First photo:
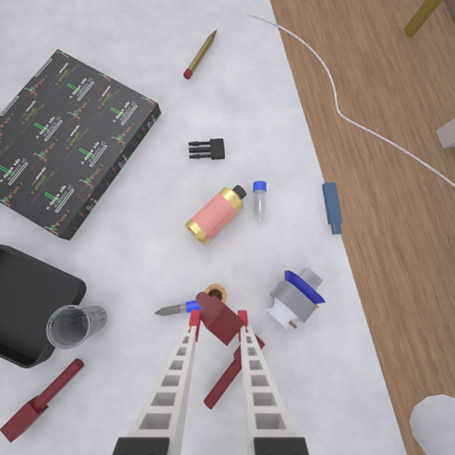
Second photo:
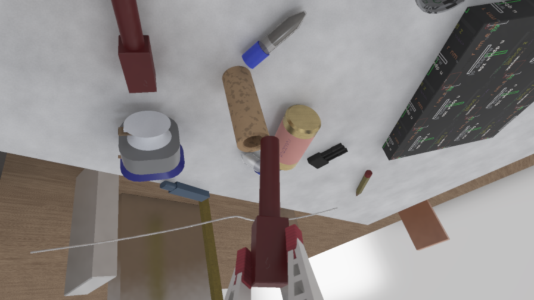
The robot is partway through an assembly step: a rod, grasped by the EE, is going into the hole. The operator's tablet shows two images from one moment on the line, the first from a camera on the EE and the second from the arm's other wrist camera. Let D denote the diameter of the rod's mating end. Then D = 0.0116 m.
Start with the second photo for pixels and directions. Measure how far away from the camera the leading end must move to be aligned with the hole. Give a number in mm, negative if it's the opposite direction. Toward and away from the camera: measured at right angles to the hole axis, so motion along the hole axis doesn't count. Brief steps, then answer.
Leading end at (269, 140), hole at (253, 142)
Gap along the axis ≈ 5.1 mm
Pushed straight in, it lands at (267, 134)
Its miss has a component of 4.4 px nearer to the camera
Scale that way ≈ 0.87 px/mm
Offset = 4.4 / 0.87 = 5.1 mm
Answer: 5.1
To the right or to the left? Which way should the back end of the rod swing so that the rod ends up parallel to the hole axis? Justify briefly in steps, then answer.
Leading end at (269, 140)
50 mm back along its center line: (269, 220)
If it were straight, that would be at (292, 217)
The difference has a component of 22.8 px to the left
At about 1.89 px/mm, that's 22.8 / 1.89 = 12.1 mm
Its back end leans asin(12.1 / 50) = 14° that way, so its leading end points to the right
Answer: Right
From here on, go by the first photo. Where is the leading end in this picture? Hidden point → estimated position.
(202, 298)
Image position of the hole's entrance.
(215, 296)
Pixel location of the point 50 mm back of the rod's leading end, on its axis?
(214, 311)
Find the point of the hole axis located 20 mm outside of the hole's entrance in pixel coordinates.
(215, 298)
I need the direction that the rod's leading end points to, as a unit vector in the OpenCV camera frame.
[-0.26, 0.08, 0.96]
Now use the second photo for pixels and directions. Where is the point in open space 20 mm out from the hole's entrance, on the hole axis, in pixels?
(260, 169)
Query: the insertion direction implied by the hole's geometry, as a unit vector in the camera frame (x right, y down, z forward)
[-0.24, -0.83, 0.51]
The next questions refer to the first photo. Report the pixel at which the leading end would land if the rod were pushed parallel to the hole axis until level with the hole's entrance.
(202, 297)
